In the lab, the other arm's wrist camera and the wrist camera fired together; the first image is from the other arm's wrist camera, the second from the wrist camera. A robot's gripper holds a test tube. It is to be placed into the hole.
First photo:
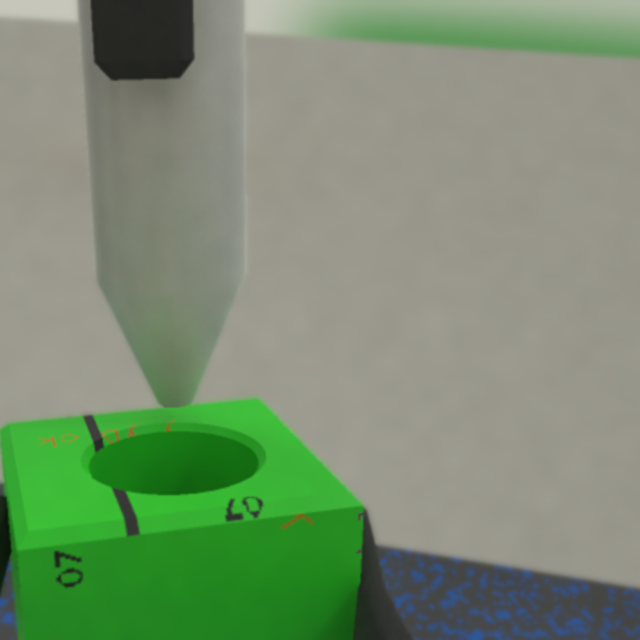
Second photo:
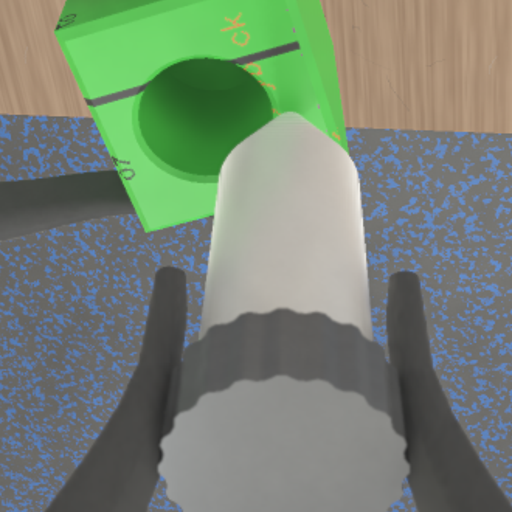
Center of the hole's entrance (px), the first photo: (173,455)
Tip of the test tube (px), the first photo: (175,400)
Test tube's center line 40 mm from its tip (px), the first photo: (165,116)
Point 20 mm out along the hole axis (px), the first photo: (169,309)
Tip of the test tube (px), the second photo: (289,125)
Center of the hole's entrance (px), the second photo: (205,121)
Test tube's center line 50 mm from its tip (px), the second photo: (286,324)
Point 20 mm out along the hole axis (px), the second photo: (200,187)
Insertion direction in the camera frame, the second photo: [-0.02, -0.53, 0.85]
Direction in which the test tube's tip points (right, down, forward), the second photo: [0.02, -0.53, 0.85]
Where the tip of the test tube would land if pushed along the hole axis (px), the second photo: (289,117)
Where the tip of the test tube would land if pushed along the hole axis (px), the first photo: (175,418)
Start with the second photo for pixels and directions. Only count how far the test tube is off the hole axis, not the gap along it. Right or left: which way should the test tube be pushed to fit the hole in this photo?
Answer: It should be pushed to the left.
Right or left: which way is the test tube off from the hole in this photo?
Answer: It's off to the right.
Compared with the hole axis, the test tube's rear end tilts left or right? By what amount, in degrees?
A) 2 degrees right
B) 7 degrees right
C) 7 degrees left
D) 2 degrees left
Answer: D
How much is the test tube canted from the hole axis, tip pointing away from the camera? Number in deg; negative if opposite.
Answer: 0
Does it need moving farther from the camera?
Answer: Yes.
